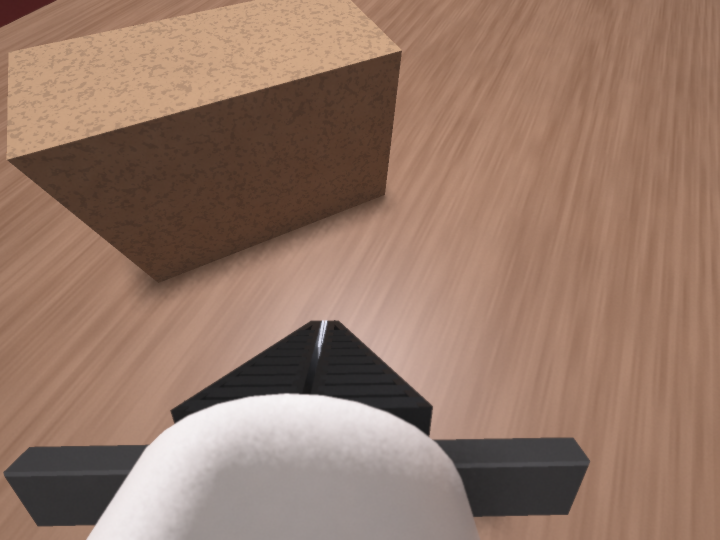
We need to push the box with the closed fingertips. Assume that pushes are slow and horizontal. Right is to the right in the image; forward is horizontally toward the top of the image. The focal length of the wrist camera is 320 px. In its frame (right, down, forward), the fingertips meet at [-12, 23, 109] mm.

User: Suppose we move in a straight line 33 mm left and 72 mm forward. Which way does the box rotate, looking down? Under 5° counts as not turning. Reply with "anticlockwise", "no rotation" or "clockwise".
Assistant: no rotation

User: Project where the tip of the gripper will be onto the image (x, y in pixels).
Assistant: [260, 180]

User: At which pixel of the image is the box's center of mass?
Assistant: [241, 140]

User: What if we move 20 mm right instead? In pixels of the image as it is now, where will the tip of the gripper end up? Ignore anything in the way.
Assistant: [382, 337]

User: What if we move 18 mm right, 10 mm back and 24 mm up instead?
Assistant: [386, 350]

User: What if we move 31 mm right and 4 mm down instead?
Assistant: [414, 340]

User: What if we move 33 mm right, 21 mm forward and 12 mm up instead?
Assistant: [421, 268]

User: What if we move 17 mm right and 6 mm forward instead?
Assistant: [374, 321]

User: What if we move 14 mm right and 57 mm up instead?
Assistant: [374, 249]

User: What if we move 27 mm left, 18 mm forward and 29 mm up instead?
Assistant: [227, 247]
